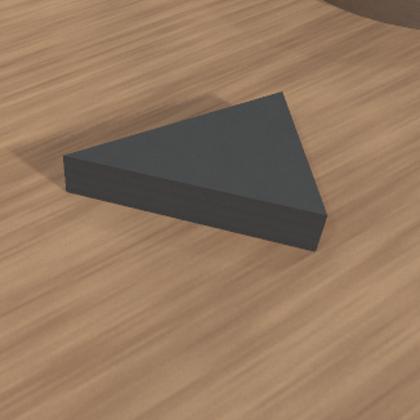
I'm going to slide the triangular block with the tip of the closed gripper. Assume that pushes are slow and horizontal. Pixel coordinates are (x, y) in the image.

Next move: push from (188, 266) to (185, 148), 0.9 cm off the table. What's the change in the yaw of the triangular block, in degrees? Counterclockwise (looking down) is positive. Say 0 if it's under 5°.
-31

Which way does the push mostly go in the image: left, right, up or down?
up
